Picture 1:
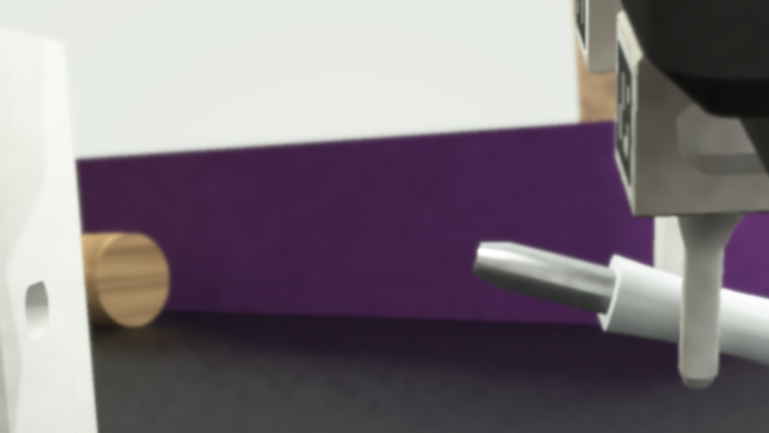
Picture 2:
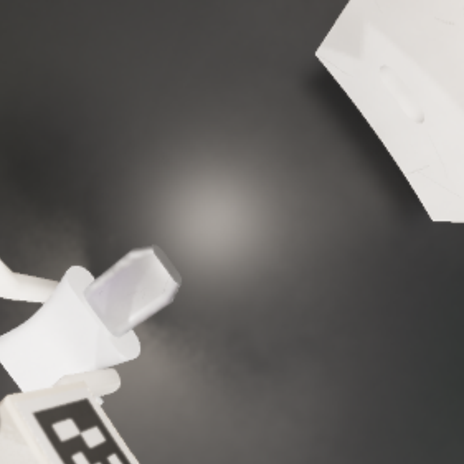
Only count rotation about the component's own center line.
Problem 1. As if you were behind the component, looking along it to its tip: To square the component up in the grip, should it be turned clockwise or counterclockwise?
Counterclockwise
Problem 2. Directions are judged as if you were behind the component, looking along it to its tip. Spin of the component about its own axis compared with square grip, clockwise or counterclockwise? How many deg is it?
Clockwise, 17°
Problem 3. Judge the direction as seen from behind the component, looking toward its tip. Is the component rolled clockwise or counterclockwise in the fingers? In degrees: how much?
Clockwise, 17°
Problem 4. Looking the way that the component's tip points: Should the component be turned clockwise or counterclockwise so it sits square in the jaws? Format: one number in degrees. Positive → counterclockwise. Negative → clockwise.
17
